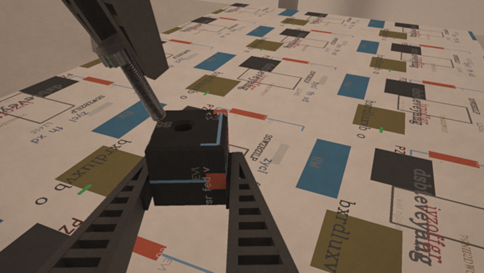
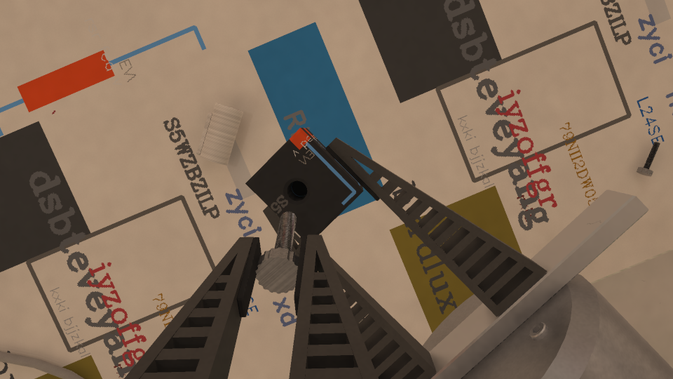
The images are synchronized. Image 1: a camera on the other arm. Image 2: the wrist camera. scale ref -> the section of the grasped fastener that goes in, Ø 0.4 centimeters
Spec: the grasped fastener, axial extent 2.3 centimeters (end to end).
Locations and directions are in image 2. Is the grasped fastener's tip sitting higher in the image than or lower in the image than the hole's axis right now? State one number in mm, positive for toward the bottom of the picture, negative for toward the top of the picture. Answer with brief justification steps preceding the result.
Tip at (288, 217), hole at (296, 191)
Gap along the axis ≈ 4.5 mm
Pushed straight in, it lands at (290, 214)
Its miss has a component of 23.5 px toward the bottom of the picture
Scale that way ≈ 3.86 px/mm
Offset = 23.5 / 3.86 = 6.1 mm
Answer: 6.1
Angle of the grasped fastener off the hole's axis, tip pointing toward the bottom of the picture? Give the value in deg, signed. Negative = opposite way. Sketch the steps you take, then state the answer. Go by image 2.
Tip at (288, 217)
20 mm back along its center line: (280, 266)
If it were straight, that would be at (276, 233)
The difference has a component of 33.9 px toward the bottom of the picture
At about 4.64 px/mm, that's 33.9 / 4.64 = 7.3 mm
Its back end leans asin(7.3 / 20) = 21° that way, so its tip points toward the top of the picture
Answer: -21
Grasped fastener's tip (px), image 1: (159, 116)
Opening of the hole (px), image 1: (182, 125)
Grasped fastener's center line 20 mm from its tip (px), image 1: (122, 54)
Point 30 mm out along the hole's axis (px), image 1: (170, 14)
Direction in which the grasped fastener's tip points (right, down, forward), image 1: [0.26, 0.67, 0.70]
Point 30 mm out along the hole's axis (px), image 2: (280, 208)
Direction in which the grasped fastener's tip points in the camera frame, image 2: [0.01, -0.47, 0.88]
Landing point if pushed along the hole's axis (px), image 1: (161, 131)
